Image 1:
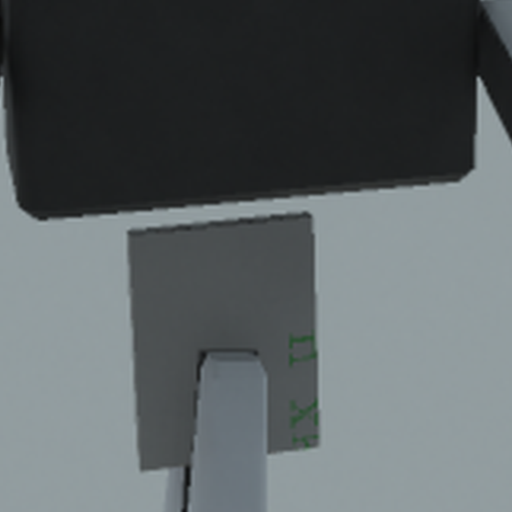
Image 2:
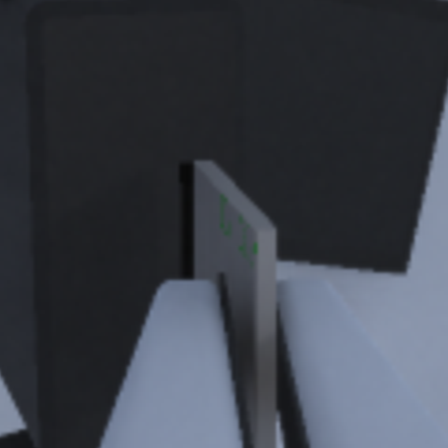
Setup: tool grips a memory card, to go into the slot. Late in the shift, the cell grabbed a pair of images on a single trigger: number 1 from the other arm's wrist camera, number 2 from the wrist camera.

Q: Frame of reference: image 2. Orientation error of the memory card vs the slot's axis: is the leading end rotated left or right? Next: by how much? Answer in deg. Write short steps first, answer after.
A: Leading end at (203, 266)
30 mm back along its center line: (262, 346)
If it were straight, that would be at (284, 347)
The difference has a component of 22.1 px left
At about 10.02 px/mm, that's 22.1 / 10.02 = 2.2 mm
Its back end leans asin(2.2 / 30) = 4° that way, so its leading end points right
=> right, 4°
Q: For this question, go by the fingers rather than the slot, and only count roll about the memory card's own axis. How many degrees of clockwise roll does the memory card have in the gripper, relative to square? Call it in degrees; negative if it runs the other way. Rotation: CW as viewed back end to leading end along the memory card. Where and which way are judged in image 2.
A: -1
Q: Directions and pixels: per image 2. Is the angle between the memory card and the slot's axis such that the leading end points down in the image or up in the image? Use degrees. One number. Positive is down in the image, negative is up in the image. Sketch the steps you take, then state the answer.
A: Leading end at (203, 266)
30 mm back along its center line: (262, 346)
If it were straight, that would be at (284, 347)
The difference has a component of 2.7 px up in the image
At about 9.9 px/mm, that's 2.7 / 9.9 = 0.3 mm
Its back end leans asin(0.3 / 30) = 1° that way, so its leading end points down in the image
=> +1
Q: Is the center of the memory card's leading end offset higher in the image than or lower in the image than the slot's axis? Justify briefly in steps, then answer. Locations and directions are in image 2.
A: Leading end at (203, 266), slot at (192, 266)
Gap along the axis ≈ 8.6 mm
Pushed straight in, it lands at (184, 247)
Its miss has a component of 20.0 px up in the image
Scale that way ≈ 8.34 px/mm
Offset = 20.0 / 8.34 = 2.4 mm
=> higher
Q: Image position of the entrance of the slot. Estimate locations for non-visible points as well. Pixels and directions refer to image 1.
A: (199, 157)
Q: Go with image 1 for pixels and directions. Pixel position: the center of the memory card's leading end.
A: (220, 222)
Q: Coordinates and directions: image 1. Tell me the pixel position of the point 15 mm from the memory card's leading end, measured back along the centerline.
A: (225, 334)
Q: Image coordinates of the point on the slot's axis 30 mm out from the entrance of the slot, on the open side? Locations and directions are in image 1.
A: (203, 374)
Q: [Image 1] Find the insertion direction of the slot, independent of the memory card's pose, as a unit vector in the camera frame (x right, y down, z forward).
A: [0.00, -0.97, -0.25]
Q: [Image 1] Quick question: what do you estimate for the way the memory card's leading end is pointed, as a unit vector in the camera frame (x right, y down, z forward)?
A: [-0.03, -0.98, -0.18]
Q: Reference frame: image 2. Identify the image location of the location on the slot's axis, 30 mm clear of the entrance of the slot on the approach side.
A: (268, 343)
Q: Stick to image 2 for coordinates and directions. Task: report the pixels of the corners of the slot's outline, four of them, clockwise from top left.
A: (179, 163), (203, 161), (205, 366), (182, 369)
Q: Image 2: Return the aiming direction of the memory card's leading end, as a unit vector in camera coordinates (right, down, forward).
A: [-0.25, -0.25, 0.93]
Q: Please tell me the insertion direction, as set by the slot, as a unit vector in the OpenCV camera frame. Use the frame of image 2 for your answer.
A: [-0.32, -0.26, 0.91]
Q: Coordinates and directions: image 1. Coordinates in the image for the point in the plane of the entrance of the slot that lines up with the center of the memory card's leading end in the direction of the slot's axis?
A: (219, 158)
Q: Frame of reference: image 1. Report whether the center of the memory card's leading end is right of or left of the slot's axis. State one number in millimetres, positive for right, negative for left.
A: +2.5
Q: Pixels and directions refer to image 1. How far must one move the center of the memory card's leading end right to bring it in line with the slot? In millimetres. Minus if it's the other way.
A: -2.5
